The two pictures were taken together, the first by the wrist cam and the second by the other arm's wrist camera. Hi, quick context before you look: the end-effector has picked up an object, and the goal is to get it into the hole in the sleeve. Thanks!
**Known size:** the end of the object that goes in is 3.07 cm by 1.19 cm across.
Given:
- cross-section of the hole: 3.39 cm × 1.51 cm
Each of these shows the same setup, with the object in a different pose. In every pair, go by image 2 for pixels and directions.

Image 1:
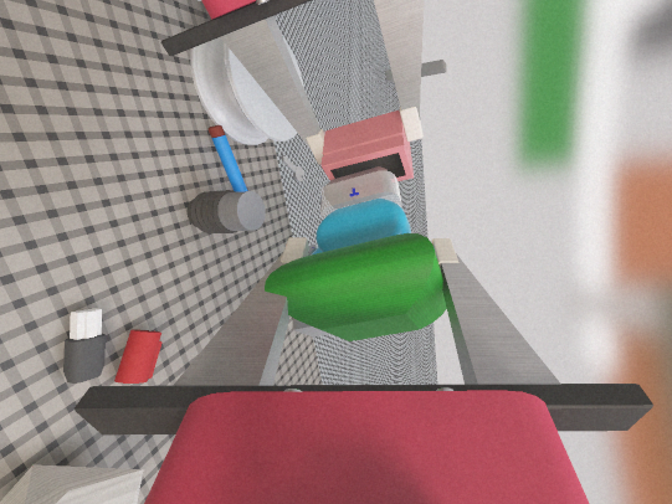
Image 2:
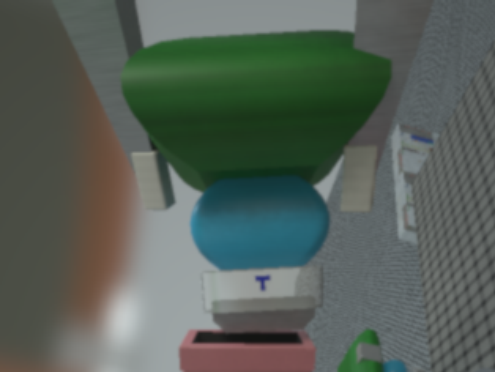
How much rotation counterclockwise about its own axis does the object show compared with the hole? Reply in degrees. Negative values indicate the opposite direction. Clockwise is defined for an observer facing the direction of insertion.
-1
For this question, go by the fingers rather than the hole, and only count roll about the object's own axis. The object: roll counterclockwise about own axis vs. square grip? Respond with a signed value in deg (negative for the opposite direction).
17
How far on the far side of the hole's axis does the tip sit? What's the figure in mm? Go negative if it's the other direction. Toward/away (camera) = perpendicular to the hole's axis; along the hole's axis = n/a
0
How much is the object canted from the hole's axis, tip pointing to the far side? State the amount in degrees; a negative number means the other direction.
-7
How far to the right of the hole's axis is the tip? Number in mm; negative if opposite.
5
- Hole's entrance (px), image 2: (247, 337)
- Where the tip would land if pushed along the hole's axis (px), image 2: (263, 337)

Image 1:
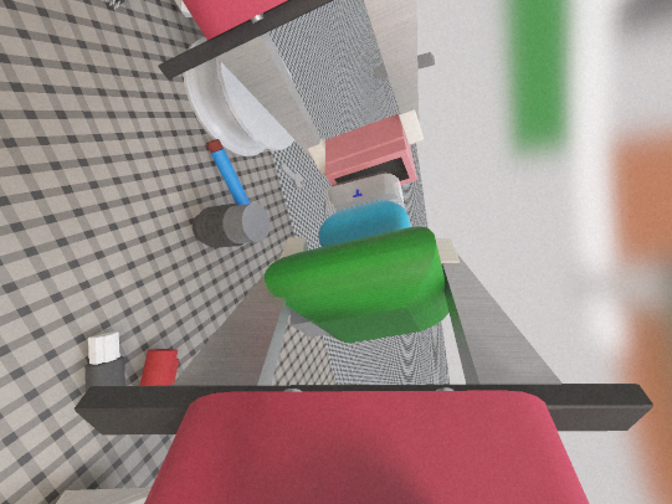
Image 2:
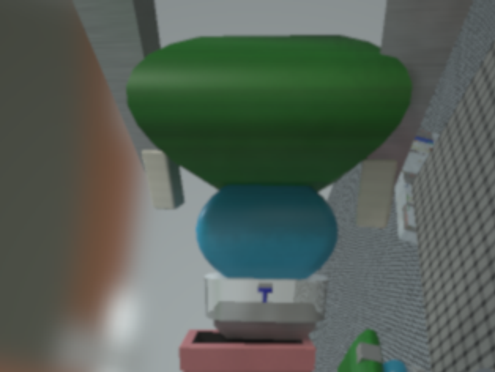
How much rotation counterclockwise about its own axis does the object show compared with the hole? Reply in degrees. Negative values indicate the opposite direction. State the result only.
-4
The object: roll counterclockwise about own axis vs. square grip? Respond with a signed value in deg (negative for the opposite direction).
17
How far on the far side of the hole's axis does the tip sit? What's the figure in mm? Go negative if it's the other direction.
0
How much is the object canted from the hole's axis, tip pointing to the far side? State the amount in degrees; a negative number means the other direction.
0
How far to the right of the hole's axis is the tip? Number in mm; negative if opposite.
5
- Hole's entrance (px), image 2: (247, 337)
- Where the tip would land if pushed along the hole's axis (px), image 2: (264, 337)

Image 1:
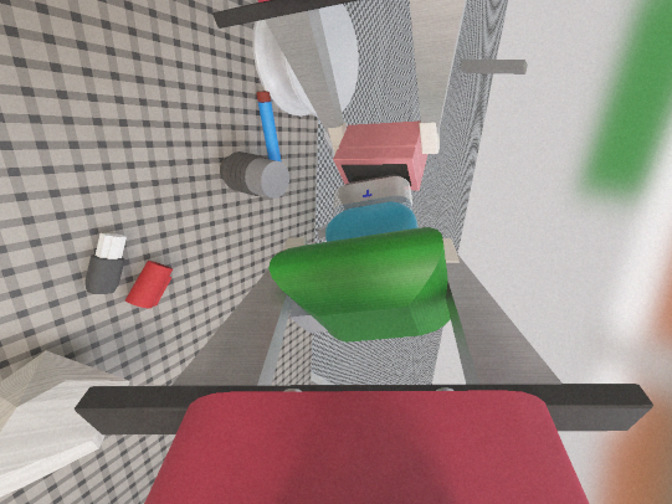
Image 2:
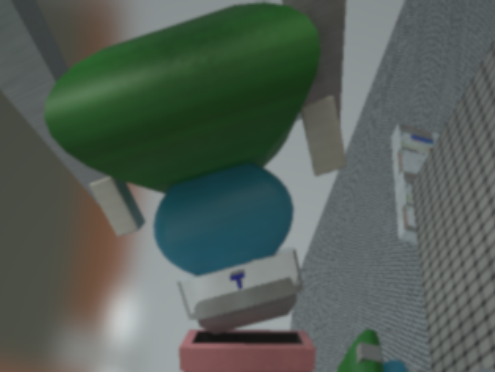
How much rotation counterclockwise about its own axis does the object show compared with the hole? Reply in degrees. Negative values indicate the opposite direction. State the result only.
0
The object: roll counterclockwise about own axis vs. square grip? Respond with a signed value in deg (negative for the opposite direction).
15
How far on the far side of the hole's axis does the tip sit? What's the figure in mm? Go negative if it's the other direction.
2
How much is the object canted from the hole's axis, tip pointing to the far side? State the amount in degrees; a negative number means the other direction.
1
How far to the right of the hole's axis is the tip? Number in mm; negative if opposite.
1
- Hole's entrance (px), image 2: (247, 337)
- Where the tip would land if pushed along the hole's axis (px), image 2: (251, 335)

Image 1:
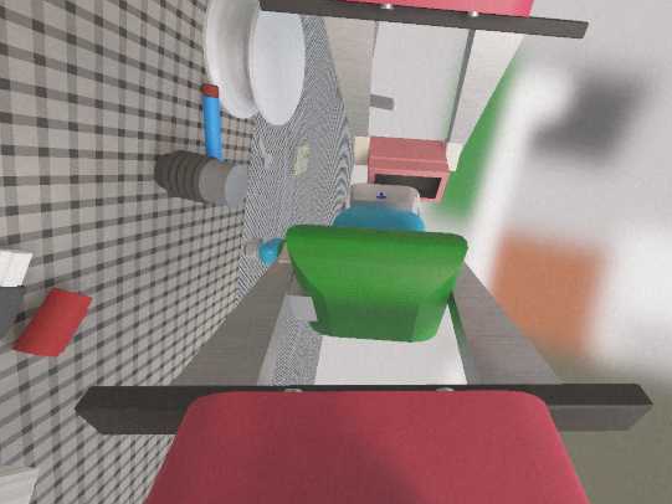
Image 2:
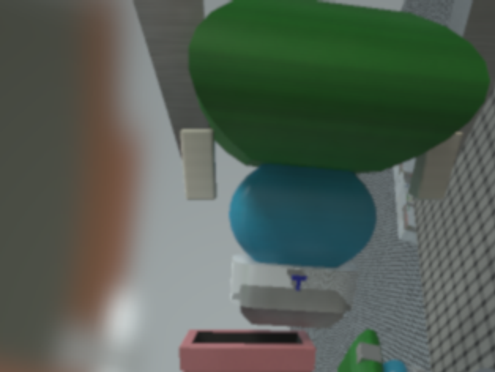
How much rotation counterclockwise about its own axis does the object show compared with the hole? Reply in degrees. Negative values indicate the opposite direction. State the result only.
3
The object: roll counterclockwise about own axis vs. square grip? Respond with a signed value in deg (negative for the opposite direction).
0
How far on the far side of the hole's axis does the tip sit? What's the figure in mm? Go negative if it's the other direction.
0
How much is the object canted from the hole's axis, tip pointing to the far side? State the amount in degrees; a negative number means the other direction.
5
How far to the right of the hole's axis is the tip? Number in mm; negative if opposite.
13
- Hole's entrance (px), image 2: (247, 337)
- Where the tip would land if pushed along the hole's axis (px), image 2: (287, 338)
